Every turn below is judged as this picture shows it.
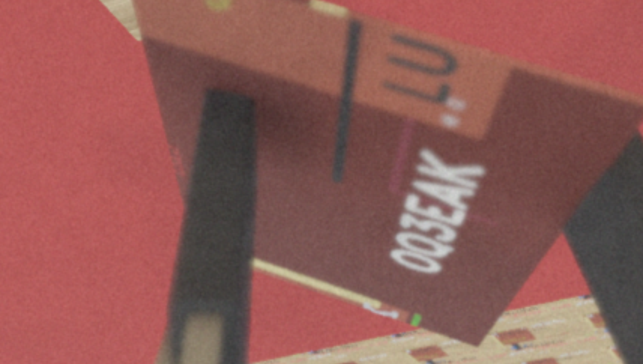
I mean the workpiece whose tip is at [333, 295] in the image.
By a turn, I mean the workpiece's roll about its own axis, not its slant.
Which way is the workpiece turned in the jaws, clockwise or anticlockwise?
clockwise
